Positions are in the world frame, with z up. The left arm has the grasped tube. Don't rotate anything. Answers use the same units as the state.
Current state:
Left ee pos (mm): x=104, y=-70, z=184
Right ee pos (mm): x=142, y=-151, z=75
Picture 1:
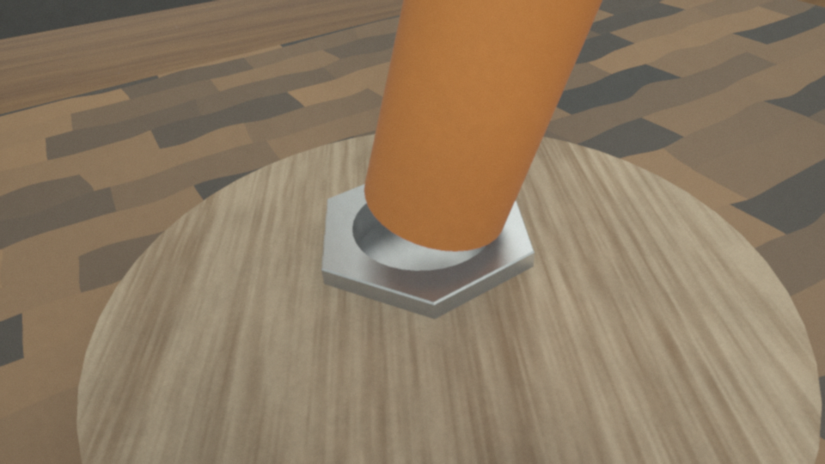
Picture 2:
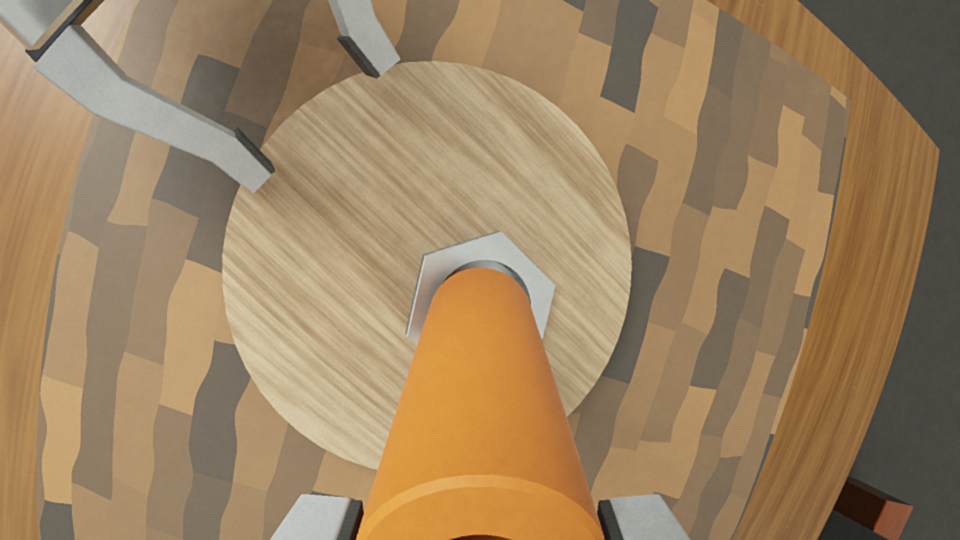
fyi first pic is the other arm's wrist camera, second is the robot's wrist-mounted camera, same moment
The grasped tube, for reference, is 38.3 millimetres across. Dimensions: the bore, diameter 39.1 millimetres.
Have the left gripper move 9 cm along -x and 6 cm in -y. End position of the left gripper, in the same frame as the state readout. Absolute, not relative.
x=14, y=-130, z=184
